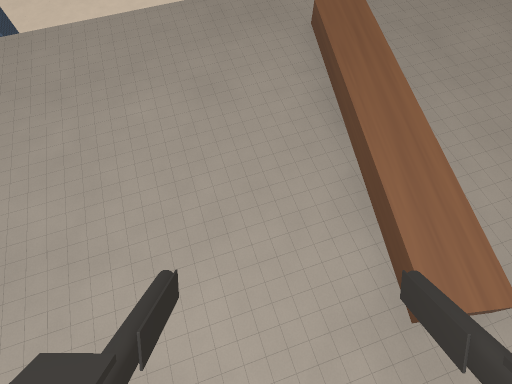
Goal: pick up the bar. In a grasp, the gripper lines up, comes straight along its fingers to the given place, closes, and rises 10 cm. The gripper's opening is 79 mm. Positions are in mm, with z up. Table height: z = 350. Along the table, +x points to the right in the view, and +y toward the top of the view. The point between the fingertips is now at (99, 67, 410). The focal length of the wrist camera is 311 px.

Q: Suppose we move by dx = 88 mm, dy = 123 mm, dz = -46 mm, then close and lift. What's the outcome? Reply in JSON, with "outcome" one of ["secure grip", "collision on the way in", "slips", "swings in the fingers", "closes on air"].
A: {"outcome": "secure grip"}

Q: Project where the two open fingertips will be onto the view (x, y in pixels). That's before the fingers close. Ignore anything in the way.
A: (345, 113) and (463, 113)
